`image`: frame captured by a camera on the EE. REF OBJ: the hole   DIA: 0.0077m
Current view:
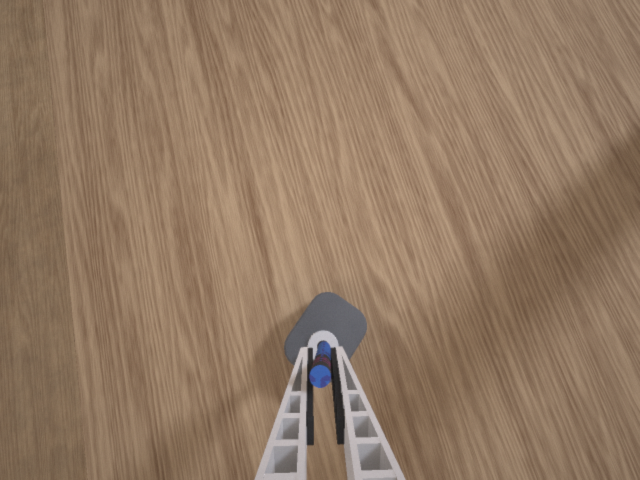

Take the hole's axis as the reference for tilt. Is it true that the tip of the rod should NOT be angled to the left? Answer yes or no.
no

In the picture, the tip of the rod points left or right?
right
